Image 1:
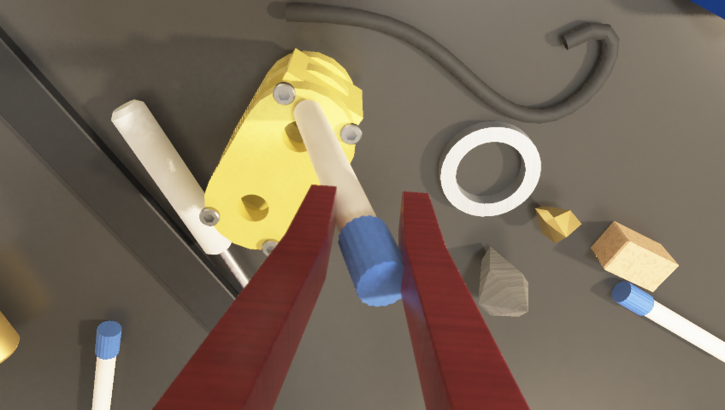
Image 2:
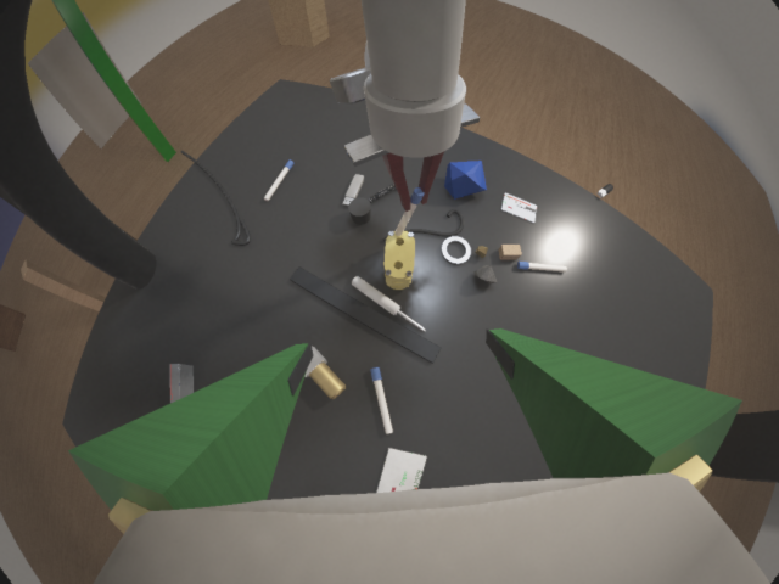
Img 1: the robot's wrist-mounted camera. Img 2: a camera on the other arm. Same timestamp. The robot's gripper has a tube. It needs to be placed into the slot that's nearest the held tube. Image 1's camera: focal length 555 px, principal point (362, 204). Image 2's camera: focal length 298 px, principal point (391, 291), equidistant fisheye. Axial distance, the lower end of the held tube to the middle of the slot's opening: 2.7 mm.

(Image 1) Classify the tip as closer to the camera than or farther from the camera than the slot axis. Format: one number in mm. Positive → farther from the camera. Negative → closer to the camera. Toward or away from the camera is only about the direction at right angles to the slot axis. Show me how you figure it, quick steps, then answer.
Image 1: tip at (307, 111), slot at (299, 136)
Image 2: tip at (398, 233), slot at (399, 241)
Let g be the gap along the axis, d the offset away from image 1's camera, and s the offset to the right in image 1
s ≈ 0.8 mm
In image 1 it looks -7.4 mm out along the axis: 0.4 g + 0.92 d - 0.01 s = -7.4
In image 2 it looks 9.2 mm out along the axis: 0.46 g - 0.84 d + 0.3 s = 9.2
Solving: g = 2.7 mm, d = -9.2 mm
=> -9.2
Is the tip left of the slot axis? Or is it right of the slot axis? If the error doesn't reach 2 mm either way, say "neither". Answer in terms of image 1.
neither
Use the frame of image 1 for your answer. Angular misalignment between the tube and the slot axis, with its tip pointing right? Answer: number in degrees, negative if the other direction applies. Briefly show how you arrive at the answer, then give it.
Tip at (307, 111)
50 mm back along its center line: (349, 206)
If it were straight, that would be at (289, 199)
The difference has a component of 61.2 px right
At about 4.89 px/mm, that's 61.2 / 4.89 = 12.5 mm
Its rear end leans asin(12.5 / 50) = 14° that way, so its tip points left
=> -14
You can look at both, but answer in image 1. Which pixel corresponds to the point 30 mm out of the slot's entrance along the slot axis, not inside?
(288, 185)
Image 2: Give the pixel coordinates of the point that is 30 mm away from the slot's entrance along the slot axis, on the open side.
(400, 228)
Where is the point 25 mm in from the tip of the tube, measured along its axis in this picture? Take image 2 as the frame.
(404, 221)
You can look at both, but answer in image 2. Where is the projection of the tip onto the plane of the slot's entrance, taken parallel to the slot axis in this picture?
(398, 234)
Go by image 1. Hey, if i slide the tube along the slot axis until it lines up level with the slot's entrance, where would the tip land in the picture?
(308, 108)
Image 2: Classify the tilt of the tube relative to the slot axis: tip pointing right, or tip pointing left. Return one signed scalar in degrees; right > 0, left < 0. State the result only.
-14
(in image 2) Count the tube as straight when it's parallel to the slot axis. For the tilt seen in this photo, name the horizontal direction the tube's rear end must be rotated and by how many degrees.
Left, 14°
